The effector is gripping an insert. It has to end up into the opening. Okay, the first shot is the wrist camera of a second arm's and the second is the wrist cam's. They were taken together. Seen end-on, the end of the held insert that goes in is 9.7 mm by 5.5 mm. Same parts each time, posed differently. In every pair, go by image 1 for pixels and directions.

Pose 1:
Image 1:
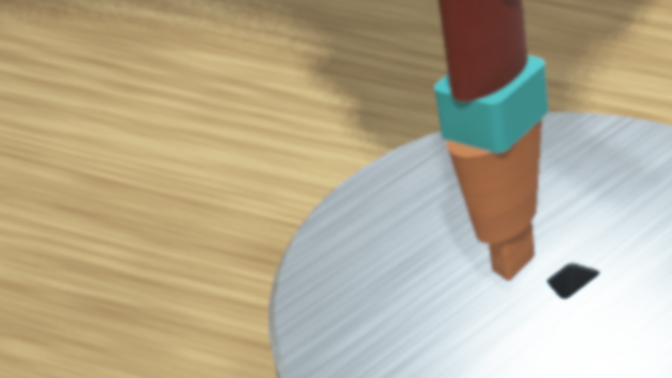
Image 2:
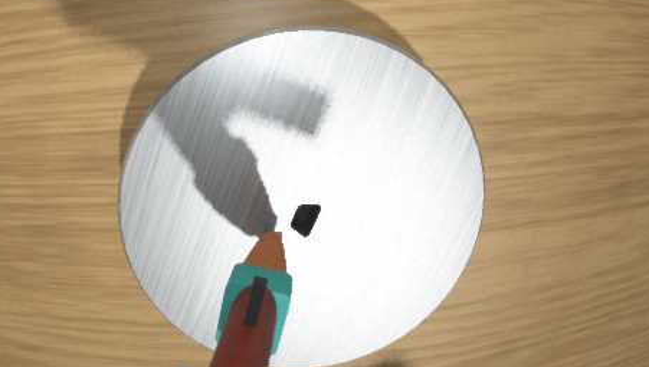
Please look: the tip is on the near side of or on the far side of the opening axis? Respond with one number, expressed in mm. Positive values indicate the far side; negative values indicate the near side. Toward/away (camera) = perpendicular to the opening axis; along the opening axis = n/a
-1.9
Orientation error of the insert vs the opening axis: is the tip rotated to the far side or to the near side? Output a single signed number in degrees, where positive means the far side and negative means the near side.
-5
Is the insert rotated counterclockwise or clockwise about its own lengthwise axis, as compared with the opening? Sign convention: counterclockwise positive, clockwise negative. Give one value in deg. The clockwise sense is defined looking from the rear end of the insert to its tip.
10
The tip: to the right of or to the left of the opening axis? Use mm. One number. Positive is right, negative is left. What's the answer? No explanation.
-11.5
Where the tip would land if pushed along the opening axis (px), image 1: (511, 284)

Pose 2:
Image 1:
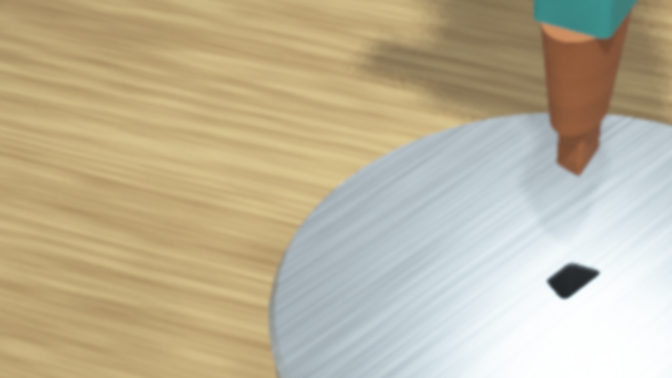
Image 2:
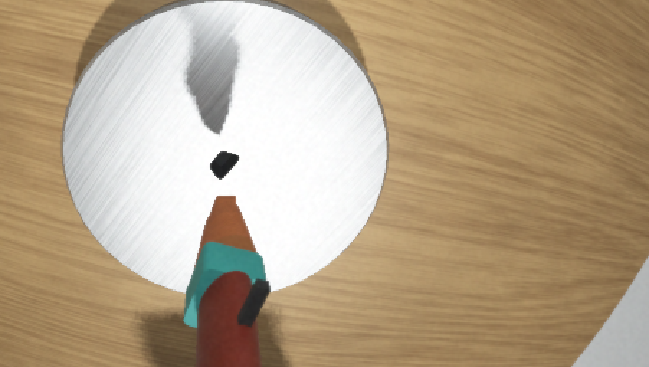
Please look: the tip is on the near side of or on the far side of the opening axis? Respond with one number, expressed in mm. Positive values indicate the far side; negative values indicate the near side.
0.1
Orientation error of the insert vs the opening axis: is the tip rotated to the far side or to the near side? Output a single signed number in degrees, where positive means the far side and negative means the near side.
0
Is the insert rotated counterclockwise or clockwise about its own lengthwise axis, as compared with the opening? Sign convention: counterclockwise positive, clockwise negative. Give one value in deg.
18
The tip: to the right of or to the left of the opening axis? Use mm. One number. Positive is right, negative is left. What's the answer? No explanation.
0.0
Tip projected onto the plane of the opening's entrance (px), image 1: (570, 278)

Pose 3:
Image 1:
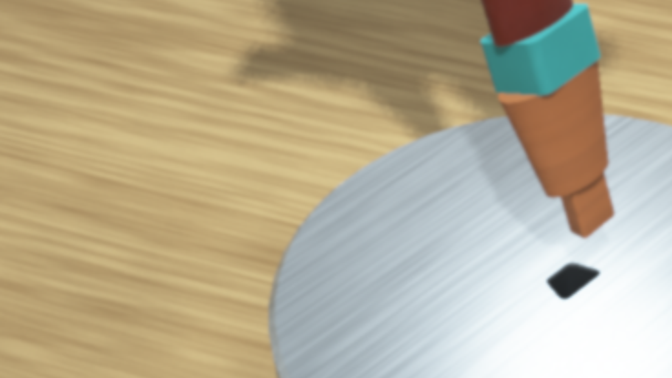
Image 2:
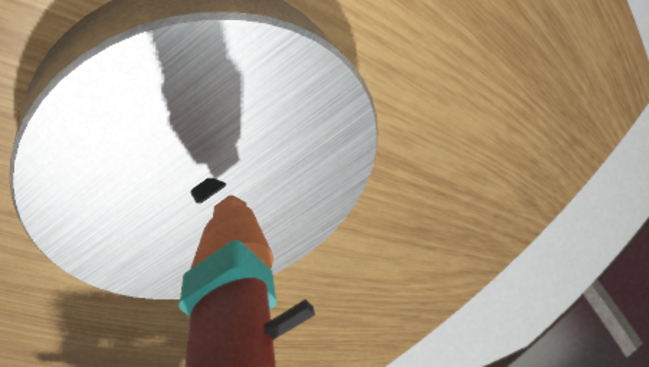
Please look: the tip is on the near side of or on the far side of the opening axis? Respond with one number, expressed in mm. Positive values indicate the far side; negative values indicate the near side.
3.6
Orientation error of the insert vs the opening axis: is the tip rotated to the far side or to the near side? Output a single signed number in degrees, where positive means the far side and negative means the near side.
-13
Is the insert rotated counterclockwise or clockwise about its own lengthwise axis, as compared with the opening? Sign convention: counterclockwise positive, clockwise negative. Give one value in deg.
3
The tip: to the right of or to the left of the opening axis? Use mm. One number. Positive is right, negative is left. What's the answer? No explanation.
3.3
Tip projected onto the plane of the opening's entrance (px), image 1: (588, 267)

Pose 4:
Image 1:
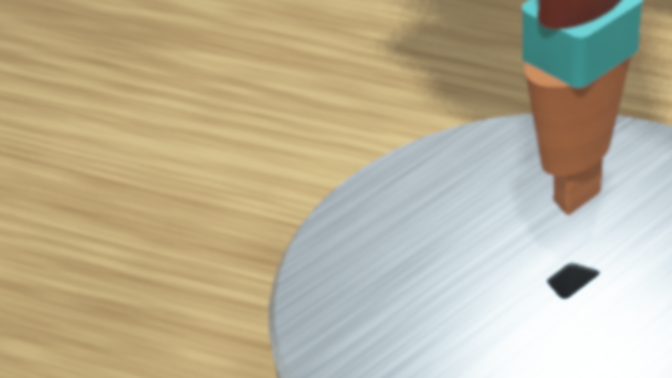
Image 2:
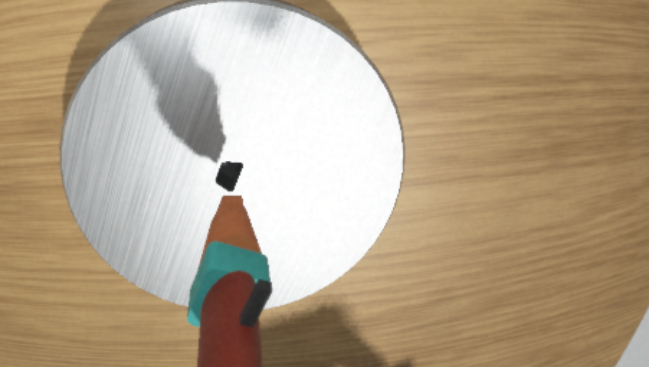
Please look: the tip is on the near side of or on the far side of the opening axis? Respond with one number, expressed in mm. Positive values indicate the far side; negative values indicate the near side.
0.0
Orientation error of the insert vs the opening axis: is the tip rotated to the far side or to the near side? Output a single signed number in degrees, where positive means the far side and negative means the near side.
0
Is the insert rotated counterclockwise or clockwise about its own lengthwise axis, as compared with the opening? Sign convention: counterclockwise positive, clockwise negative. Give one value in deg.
0
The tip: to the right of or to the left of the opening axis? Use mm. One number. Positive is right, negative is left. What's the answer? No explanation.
0.0
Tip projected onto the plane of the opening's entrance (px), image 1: (570, 278)
